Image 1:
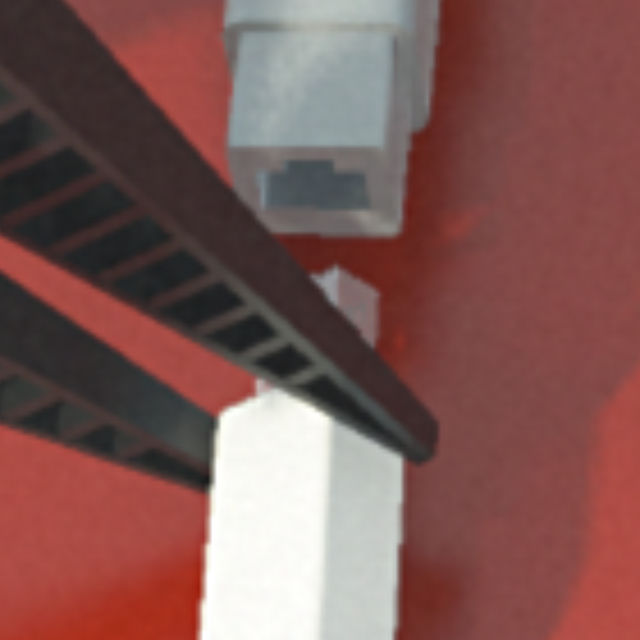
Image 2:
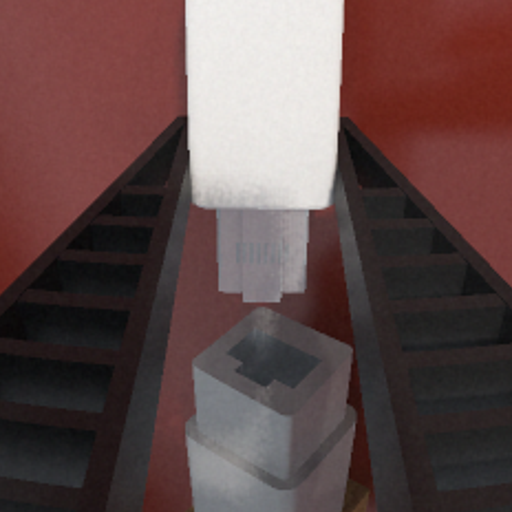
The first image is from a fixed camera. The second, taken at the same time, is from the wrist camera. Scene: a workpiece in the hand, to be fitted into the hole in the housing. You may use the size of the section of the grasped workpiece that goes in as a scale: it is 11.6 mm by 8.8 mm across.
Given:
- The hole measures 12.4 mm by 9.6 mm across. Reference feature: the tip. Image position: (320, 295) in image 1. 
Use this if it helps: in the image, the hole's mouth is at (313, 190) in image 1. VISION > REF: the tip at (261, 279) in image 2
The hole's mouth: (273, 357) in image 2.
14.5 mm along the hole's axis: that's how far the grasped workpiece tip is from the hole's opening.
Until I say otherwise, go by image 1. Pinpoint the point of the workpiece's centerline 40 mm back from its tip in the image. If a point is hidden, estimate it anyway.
(299, 612)

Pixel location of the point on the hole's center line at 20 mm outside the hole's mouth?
(297, 337)

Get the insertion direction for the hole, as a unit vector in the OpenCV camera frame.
[0.02, -0.84, 0.55]

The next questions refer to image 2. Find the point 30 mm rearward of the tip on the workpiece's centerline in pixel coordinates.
(263, 76)

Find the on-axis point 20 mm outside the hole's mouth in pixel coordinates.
(276, 253)

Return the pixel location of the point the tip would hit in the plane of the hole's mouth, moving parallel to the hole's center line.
(261, 352)

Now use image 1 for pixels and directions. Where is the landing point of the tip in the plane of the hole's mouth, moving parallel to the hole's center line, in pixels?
(332, 189)

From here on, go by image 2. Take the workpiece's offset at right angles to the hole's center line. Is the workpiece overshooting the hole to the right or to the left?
left

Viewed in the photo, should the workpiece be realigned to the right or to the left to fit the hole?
Right

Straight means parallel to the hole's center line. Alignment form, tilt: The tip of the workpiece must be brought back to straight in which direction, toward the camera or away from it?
The tip must be brought back 3° away from the camera.

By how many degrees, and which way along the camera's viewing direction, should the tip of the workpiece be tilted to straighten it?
3° away from the camera

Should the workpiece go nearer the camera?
Yes

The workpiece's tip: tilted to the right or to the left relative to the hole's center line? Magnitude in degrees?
0°

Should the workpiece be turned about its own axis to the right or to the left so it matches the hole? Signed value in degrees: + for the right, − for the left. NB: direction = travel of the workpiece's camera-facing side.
-36

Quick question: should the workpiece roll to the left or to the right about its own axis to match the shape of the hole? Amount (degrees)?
Left, 36°
